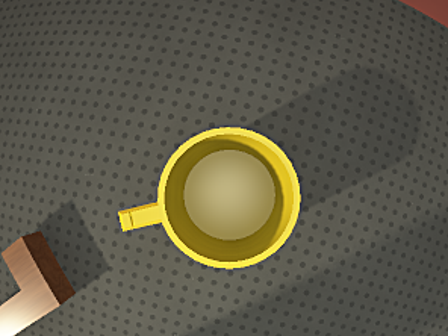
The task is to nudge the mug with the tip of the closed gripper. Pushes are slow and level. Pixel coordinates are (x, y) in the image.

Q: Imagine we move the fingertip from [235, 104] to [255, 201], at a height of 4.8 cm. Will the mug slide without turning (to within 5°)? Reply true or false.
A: false
